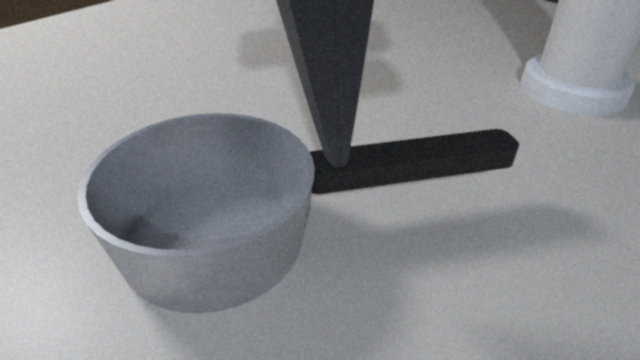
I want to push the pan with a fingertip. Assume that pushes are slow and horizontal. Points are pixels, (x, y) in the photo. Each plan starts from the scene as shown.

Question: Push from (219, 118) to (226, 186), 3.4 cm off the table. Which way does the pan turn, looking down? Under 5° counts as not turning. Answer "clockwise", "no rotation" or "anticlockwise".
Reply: no rotation

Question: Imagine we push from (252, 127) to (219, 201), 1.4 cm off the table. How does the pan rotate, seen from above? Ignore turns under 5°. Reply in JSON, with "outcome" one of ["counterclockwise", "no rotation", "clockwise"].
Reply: {"outcome": "counterclockwise"}

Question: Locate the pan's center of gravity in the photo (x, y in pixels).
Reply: (228, 210)
